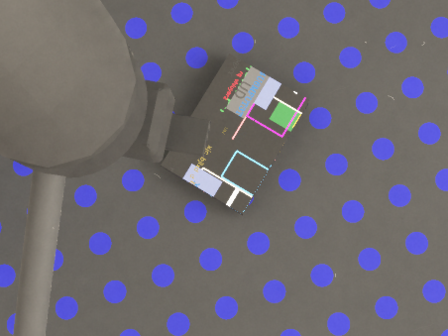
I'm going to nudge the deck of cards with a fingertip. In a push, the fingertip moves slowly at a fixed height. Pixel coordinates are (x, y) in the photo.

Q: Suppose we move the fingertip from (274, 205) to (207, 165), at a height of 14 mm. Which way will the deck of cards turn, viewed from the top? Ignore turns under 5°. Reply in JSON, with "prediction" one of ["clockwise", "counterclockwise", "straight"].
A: {"prediction": "clockwise"}

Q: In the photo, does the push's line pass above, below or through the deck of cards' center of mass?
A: Below it

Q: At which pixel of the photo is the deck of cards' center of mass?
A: (235, 134)

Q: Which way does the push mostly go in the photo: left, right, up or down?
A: left
